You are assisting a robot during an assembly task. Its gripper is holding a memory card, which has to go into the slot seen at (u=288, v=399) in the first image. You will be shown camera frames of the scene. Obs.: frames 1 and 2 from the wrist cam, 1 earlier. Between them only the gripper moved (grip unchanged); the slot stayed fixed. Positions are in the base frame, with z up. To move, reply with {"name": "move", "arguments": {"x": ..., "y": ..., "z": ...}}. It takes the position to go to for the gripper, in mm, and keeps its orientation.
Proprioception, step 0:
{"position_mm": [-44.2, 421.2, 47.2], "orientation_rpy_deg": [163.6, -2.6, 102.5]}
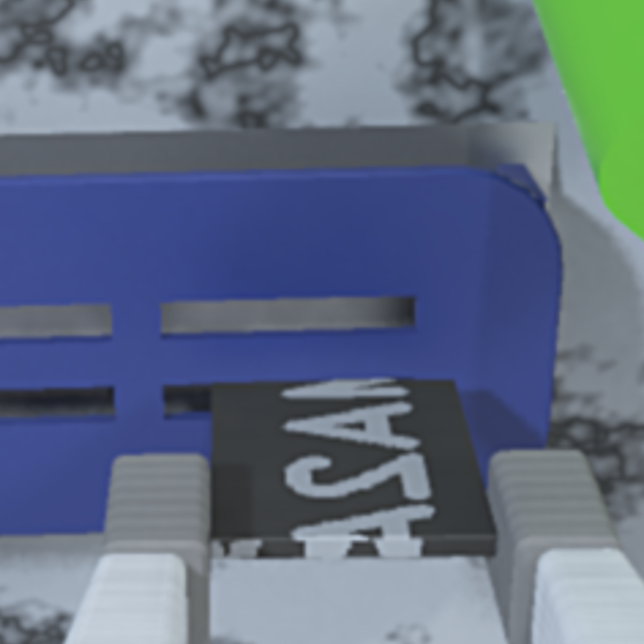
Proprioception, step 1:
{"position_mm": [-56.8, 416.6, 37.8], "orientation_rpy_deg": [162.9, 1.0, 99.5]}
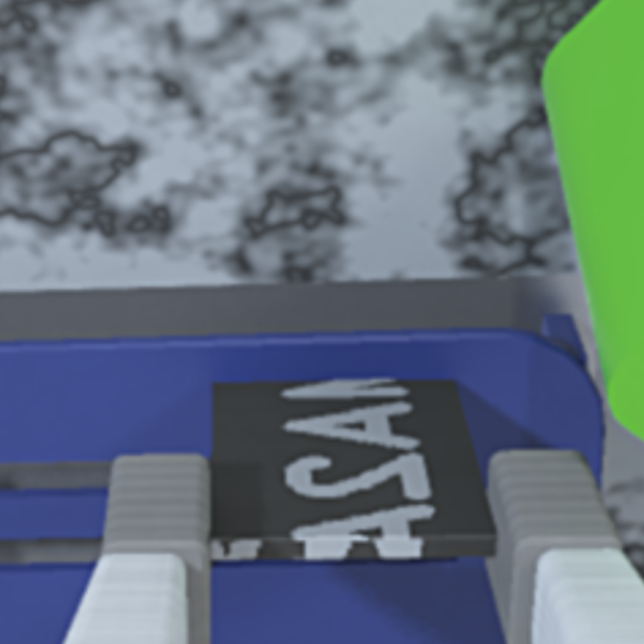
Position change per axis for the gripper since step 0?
[-12.6, -4.6, -9.4]
